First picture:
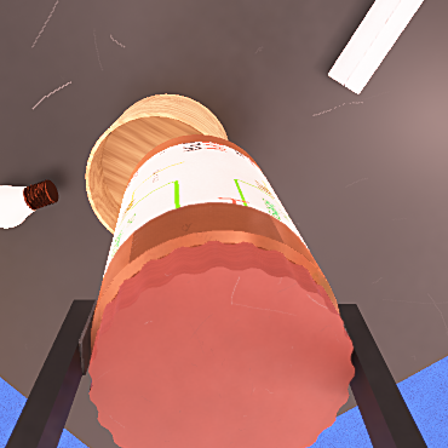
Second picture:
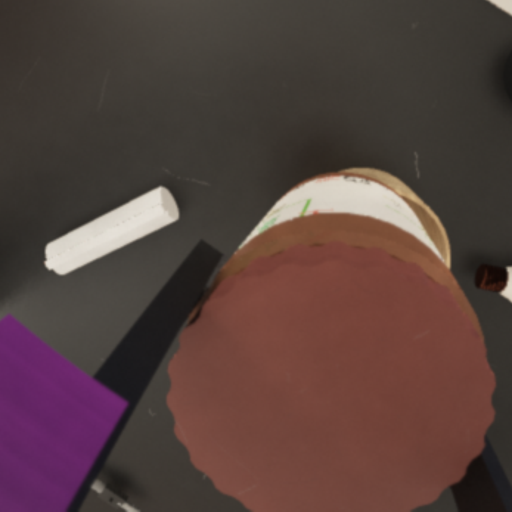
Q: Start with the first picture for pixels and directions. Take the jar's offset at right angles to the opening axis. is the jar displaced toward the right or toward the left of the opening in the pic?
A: toward the right
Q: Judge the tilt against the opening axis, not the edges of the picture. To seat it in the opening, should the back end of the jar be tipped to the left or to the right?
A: left
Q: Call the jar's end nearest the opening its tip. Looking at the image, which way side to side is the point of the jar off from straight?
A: Left
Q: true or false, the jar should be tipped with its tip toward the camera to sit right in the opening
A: true
